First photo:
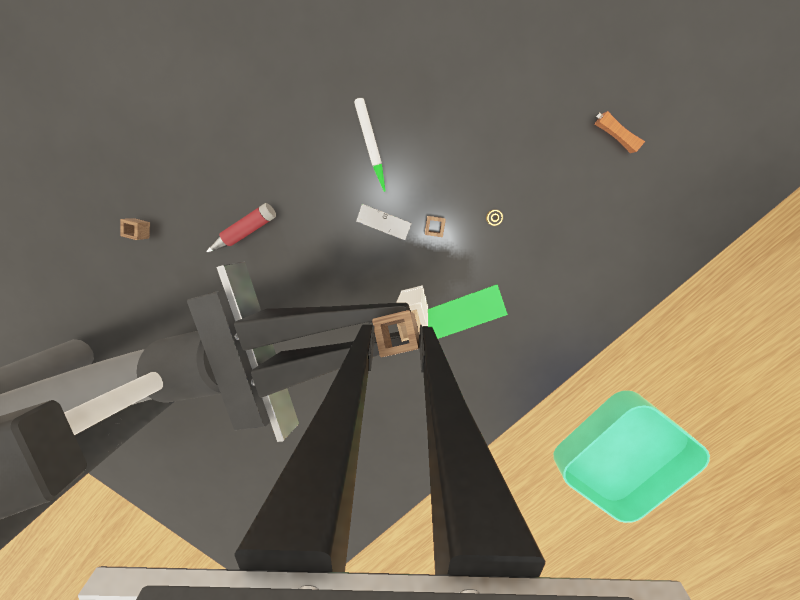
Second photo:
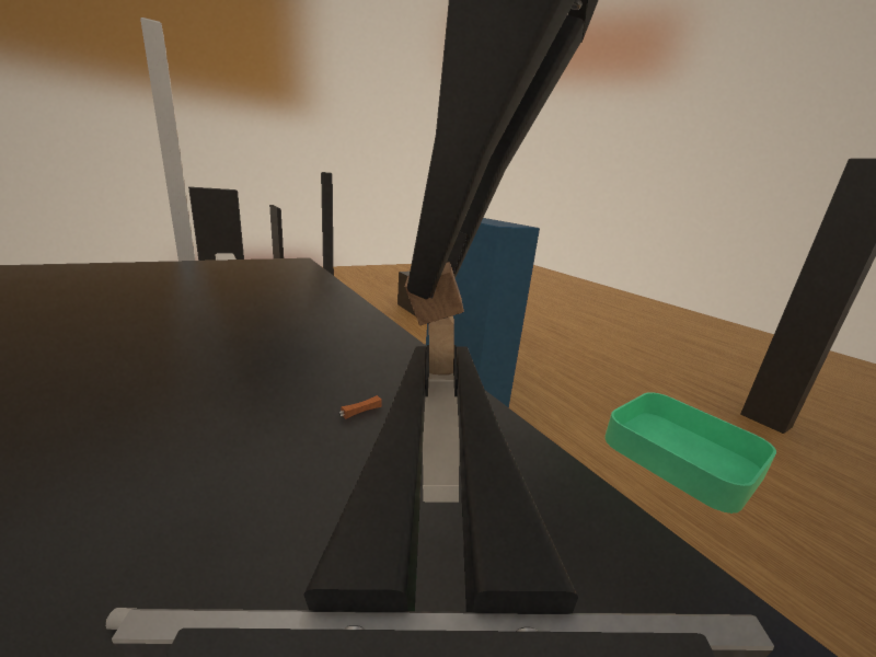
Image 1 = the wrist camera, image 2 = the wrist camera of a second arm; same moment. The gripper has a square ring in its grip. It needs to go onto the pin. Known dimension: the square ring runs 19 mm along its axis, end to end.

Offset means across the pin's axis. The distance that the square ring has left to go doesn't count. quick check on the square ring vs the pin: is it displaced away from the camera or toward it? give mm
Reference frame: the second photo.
toward the camera, 4.1 mm
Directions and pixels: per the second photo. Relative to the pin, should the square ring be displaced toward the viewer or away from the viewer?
Away from the viewer
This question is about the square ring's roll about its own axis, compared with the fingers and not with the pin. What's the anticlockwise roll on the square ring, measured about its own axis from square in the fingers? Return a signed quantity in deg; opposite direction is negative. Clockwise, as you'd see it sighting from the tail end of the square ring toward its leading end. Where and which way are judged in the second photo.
14.6
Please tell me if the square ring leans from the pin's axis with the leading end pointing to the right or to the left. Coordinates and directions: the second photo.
right
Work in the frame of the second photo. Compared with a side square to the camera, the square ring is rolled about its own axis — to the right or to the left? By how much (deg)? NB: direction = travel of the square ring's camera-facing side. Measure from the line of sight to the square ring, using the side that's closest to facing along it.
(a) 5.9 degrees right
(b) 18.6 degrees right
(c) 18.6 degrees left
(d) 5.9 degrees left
d
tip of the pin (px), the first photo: (408, 331)
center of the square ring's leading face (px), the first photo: (401, 334)
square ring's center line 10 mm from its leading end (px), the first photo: (397, 334)
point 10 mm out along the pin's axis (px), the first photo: (407, 336)
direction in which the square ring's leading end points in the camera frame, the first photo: [0.18, 0.13, 0.98]
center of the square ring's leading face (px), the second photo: (441, 311)
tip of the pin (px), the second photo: (441, 316)
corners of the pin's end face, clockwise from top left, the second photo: (433, 313), (449, 313), (449, 319), (433, 319)
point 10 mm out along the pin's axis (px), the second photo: (441, 295)
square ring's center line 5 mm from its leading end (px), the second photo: (437, 301)
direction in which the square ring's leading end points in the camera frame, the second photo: [0.31, 0.89, 0.34]
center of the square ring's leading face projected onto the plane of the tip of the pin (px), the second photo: (441, 319)
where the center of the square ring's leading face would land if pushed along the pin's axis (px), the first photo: (401, 332)
